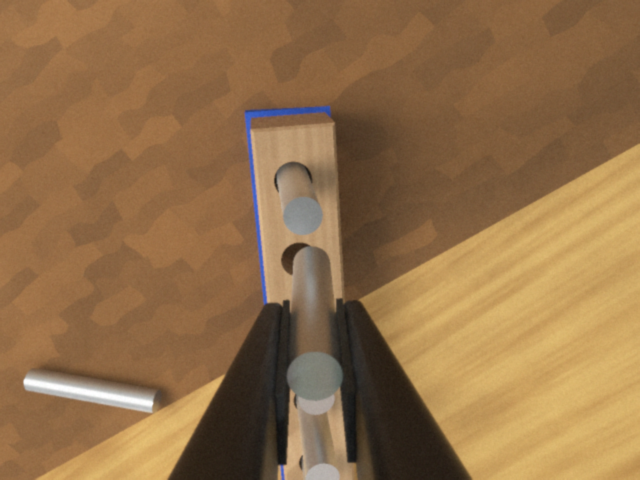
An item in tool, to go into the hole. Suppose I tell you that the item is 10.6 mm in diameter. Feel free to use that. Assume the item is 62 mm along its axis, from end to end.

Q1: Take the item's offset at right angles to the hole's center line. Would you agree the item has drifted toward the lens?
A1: Yes

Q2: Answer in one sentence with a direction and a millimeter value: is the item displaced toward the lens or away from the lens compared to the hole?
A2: It is displaced 11.3 mm toward the lens.

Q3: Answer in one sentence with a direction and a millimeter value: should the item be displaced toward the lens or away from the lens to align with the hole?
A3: It should be displaced 11.3 mm away from the lens.

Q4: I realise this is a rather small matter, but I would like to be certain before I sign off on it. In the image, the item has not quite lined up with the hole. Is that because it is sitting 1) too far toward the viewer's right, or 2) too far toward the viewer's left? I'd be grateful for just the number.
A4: 1

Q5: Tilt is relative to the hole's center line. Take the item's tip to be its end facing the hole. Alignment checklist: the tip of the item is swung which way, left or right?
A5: right

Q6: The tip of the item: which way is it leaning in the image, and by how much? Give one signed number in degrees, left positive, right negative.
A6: -4°
